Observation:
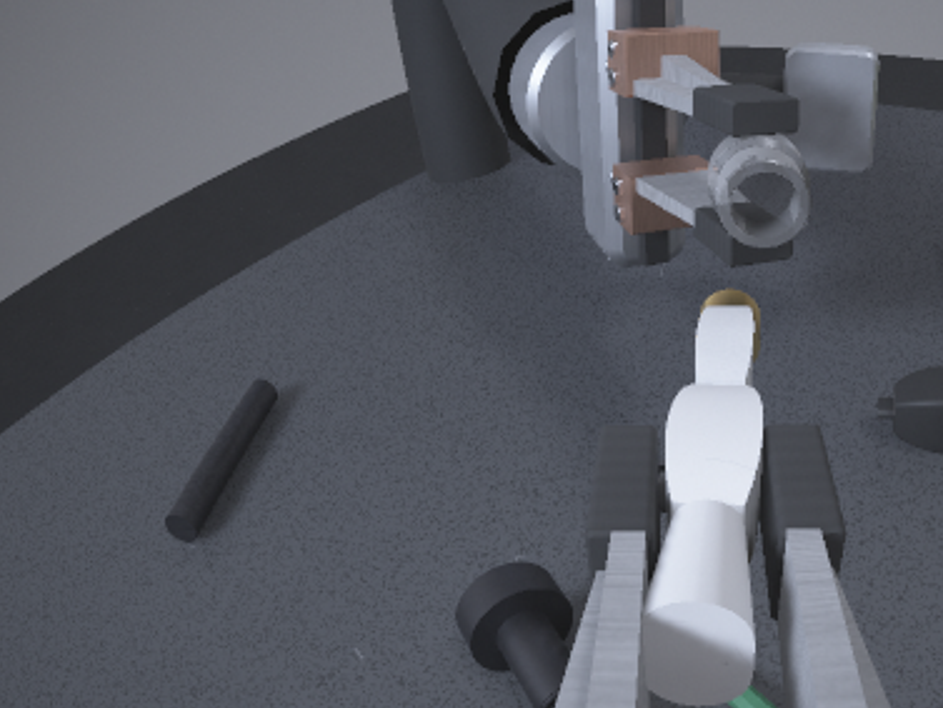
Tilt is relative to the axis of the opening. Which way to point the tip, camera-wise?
Toward the camera.
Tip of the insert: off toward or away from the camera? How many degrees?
Away, 3°
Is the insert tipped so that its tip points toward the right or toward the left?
Its tip points toward the right.
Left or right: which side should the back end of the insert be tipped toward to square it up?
Right
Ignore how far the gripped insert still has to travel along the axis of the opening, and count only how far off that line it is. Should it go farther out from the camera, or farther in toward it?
Farther in toward the camera, 19.5 mm.
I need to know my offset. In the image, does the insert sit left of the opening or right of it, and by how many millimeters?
Left of it, 10.2 mm
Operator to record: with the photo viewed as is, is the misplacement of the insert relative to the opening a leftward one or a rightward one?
Leftward
